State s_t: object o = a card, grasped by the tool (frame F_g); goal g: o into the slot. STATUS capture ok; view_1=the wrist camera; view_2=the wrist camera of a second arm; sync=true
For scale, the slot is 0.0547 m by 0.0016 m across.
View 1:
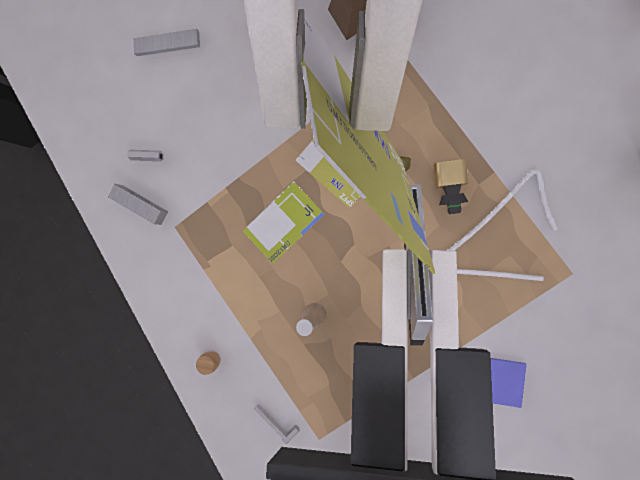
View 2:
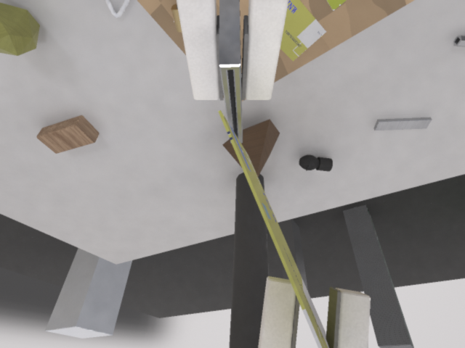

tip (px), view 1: (416, 212)
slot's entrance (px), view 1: (419, 247)
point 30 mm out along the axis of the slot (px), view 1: (425, 209)
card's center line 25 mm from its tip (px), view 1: (394, 183)
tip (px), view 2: (236, 137)
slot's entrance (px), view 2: (234, 115)
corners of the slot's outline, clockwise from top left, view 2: (227, 72), (233, 72), (238, 141), (234, 141)
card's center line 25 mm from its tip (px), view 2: (259, 192)
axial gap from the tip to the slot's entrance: 3 mm
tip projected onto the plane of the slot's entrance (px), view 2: (236, 130)
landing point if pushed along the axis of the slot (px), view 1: (416, 216)
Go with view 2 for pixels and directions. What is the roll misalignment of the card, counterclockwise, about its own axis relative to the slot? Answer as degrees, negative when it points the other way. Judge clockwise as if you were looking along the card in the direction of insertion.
10
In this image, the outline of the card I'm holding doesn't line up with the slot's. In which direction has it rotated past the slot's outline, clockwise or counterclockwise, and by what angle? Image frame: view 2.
Counterclockwise, 10°.
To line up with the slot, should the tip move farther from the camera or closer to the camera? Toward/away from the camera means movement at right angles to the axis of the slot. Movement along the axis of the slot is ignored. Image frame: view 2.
closer
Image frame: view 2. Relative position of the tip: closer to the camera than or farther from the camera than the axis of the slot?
farther
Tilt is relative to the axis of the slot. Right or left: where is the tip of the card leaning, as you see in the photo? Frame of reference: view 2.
left
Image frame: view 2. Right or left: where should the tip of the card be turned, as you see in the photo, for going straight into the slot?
right
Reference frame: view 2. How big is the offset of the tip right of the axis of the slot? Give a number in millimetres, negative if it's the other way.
1
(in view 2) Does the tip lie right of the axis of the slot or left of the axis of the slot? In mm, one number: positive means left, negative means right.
-1
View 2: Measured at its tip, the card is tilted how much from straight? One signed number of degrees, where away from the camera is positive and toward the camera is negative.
+2°
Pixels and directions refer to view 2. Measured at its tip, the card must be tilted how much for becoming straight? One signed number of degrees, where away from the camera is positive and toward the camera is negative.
-2°
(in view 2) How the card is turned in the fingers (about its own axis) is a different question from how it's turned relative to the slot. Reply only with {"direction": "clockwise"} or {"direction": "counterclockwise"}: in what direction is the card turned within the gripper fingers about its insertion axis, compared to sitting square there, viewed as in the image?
{"direction": "counterclockwise"}
